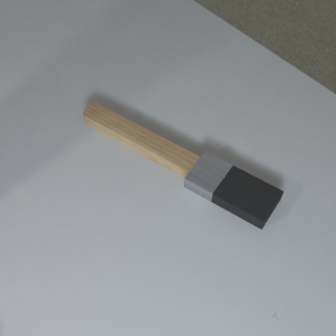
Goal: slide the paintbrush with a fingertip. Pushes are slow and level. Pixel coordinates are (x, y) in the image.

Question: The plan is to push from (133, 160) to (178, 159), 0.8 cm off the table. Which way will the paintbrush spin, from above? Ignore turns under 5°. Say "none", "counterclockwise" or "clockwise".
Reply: clockwise
